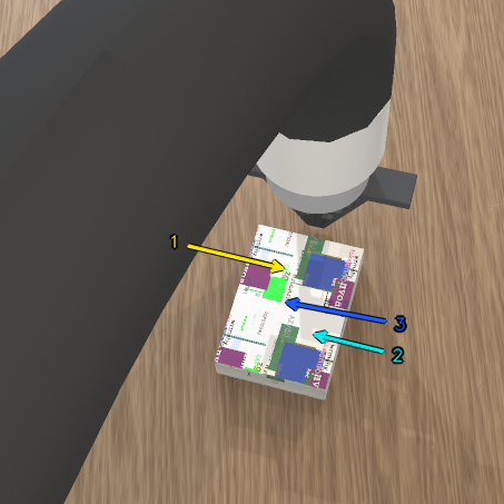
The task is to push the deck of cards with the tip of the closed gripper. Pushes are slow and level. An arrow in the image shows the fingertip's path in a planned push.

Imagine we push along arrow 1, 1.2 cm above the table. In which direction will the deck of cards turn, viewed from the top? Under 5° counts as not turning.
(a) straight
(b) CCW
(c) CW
c
